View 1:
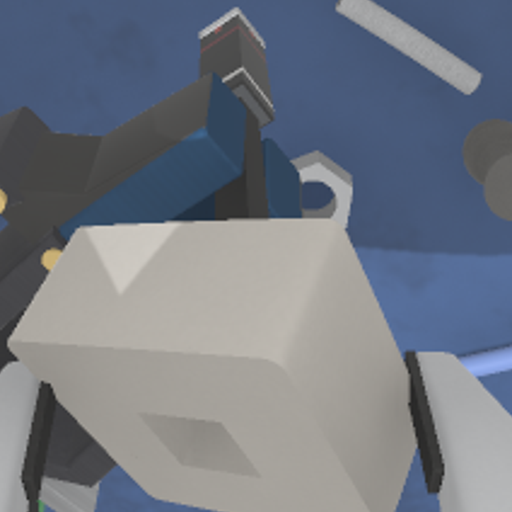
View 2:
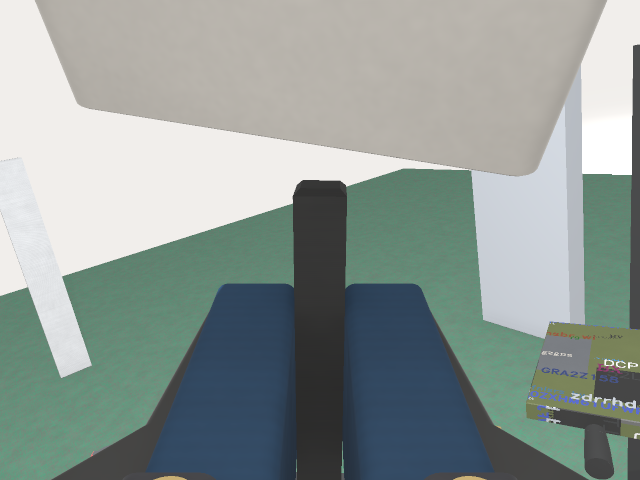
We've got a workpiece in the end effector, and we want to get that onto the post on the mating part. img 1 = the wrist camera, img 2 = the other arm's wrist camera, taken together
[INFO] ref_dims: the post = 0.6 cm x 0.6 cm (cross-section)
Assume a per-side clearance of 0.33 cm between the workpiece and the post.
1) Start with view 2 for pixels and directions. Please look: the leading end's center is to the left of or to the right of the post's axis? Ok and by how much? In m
0.002 m right
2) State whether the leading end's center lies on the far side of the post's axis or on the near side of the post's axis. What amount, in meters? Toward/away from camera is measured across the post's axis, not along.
0.000 m
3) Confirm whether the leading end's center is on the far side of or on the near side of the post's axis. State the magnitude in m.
0.000 m
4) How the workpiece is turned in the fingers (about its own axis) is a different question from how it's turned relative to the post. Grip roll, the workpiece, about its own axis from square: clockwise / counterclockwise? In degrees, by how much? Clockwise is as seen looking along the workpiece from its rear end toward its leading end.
26° counterclockwise
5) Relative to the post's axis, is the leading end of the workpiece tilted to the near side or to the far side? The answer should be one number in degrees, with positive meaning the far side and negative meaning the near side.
29
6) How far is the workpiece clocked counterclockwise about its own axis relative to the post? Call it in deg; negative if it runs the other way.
-13
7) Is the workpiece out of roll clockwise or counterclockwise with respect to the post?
clockwise
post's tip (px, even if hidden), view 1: (244, 247)
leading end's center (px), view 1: (256, 323)
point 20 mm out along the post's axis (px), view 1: (248, 333)
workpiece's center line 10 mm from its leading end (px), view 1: (227, 385)
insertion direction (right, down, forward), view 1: [0.02, -0.70, 0.72]
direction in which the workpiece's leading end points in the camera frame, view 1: [0.39, -0.82, 0.41]
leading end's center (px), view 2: (339, 34)
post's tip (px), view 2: (320, 184)
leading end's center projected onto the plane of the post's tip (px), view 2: (337, 184)
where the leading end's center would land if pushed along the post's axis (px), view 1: (252, 255)
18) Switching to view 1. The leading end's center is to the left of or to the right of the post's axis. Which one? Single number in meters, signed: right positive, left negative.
0.001
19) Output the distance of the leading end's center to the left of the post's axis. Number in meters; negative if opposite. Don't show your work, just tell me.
-0.001
